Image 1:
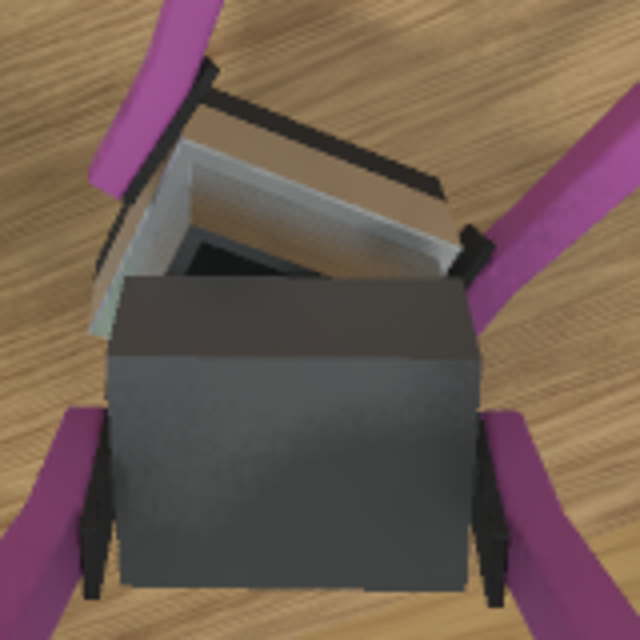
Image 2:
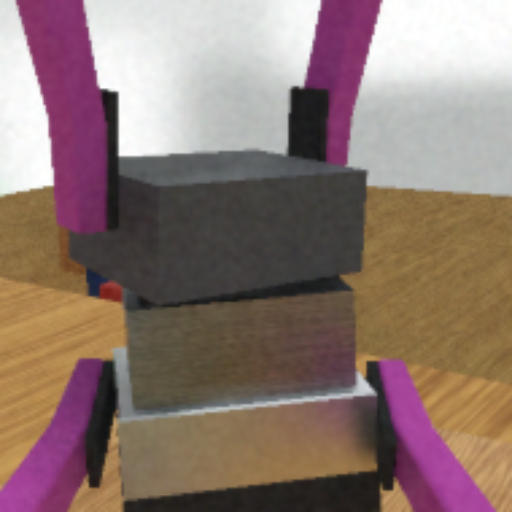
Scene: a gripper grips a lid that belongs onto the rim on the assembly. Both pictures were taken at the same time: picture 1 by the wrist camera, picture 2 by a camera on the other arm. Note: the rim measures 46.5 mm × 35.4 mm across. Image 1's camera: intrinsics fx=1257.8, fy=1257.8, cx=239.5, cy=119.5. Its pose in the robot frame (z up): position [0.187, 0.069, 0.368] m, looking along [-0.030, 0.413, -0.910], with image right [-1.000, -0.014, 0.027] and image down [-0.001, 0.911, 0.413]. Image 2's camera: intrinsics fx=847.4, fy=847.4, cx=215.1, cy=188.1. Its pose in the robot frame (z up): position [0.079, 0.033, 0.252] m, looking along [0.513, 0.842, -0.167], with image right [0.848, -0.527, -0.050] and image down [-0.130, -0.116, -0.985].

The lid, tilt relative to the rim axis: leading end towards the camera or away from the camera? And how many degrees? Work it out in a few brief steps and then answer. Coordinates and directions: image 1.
If it were straight, the lid would be seen about 37° from end-on
It's seen about 34° from end-on
Its rear end leans 37 - 34 = 3° towards the camera, so its leading end points away from the camera
Final answer: away, 3°
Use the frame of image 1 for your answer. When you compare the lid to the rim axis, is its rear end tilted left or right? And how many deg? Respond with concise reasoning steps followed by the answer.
Leading end at (292, 387)
20 mm back along its center line: (292, 467)
If it were straight, that would be at (301, 471)
The difference has a component of 8.5 px left
At about 6.92 px/mm, that's 8.5 / 6.92 = 1.2 mm
Its rear end leans asin(1.2 / 20) = 3° that way, so its leading end points right
Final answer: left, 3°
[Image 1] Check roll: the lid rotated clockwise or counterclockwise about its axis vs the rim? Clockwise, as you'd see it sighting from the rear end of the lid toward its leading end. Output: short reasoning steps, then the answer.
Across its leading end, its midline runs from (131, 385) to (455, 389)
Matched to the rim, that would run from (143, 326) to (436, 446)
So it's rolled about 25° counterclockwise
Final answer: counterclockwise
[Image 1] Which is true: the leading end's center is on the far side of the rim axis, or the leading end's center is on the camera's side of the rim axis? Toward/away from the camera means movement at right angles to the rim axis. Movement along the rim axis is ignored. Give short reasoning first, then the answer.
Image 1: leading end at (292, 387), rim at (279, 362)
Image 2: leading end at (213, 265), rim at (228, 277)
Let g be the gap along the axis, d the offset away from image 1's camera, and s the offset to the right in image 1
s ≈ 1.7 mm
In image 1 it looks 4.0 mm out along the axis: 0.58 g + 0.81 d - 0.01 s = 4.0
In image 2 it looks 2.9 mm out along the axis: 0.96 g + 0.21 d - 0.17 s = 2.9
Solving: g = 2.7 mm, d = 3.1 mm
Final answer: far side
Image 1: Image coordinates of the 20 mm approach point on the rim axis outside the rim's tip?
(287, 444)
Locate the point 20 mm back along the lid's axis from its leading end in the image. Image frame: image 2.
(215, 176)
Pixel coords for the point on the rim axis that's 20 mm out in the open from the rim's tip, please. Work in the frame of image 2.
(224, 188)
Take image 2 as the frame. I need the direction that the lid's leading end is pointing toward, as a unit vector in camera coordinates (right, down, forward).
[-0.03, 0.99, 0.16]
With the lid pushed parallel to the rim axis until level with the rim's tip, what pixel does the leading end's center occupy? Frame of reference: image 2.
(213, 276)
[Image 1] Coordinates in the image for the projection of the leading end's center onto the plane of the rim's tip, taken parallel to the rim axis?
(291, 377)
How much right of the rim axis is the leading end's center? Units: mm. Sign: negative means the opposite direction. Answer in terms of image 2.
-3.2
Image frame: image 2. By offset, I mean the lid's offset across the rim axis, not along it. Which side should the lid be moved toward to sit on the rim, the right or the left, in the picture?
right
